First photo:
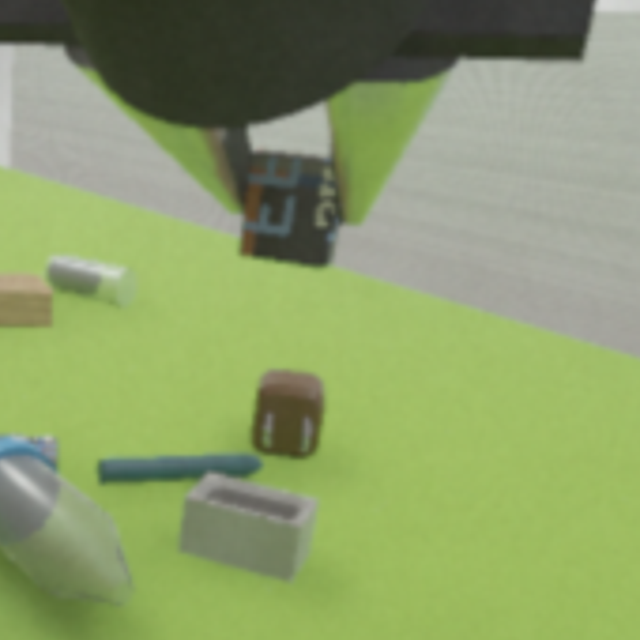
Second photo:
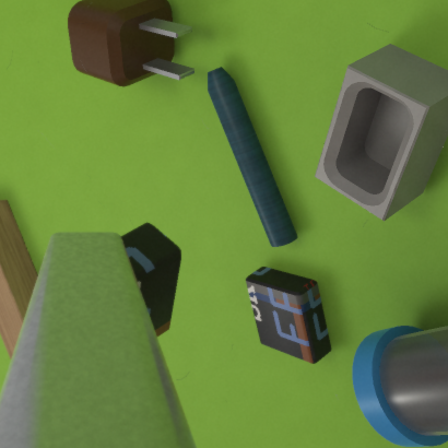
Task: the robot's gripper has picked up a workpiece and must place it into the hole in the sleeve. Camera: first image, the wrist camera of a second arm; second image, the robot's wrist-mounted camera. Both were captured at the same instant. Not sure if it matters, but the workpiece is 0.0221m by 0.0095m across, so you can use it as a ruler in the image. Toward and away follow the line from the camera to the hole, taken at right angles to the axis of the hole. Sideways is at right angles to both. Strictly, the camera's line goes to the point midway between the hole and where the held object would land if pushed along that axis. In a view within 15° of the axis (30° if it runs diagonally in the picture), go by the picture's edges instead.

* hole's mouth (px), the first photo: (252,497)
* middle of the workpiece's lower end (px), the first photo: (284,261)
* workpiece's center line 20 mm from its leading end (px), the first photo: (298,174)
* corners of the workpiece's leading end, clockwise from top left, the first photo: (239,256), (249,252), (330,265), (322,270)
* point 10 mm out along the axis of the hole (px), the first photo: (257,463)
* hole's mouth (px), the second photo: (365,145)
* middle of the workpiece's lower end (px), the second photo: (160,276)
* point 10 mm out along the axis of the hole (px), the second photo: (338,162)
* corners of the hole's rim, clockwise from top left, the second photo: (355,85), (408,113), (374,203), (327,173)
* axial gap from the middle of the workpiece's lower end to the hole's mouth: 63.0 mm
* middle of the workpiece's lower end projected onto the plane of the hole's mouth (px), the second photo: (364,149)
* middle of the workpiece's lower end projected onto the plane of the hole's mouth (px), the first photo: (249,496)
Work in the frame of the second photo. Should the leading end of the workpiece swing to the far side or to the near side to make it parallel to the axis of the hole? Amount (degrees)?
0°
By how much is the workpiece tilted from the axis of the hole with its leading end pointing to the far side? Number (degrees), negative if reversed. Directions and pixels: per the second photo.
0
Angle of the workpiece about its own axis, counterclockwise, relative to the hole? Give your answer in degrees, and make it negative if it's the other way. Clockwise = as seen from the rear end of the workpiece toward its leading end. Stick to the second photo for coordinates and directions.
0
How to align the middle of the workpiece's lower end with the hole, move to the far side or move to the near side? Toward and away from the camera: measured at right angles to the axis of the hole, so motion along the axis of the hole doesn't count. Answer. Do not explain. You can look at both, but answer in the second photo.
near side
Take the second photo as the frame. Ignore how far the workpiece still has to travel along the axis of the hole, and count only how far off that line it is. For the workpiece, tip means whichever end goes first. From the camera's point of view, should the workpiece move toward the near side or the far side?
Toward the near side.
